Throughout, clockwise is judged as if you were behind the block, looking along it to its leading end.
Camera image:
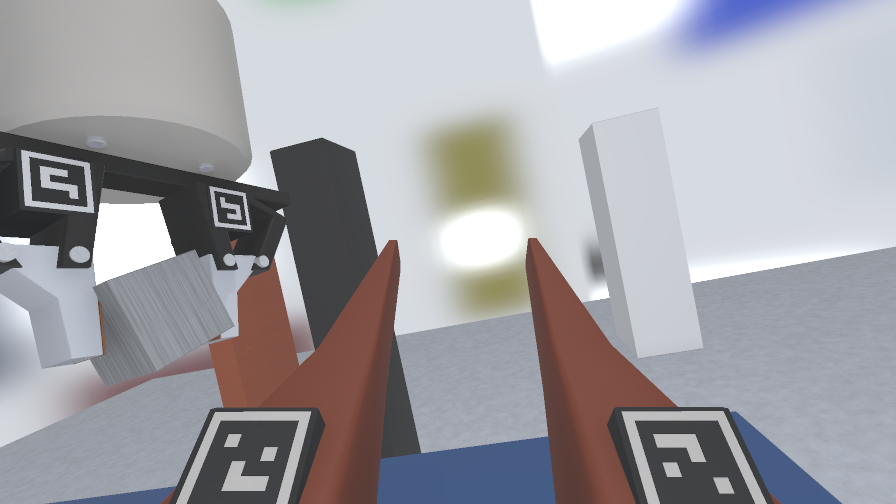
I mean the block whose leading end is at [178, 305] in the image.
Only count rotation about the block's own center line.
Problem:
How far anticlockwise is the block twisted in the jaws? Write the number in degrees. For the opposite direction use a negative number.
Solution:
-21
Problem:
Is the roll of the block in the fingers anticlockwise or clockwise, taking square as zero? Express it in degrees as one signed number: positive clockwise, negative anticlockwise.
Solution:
21
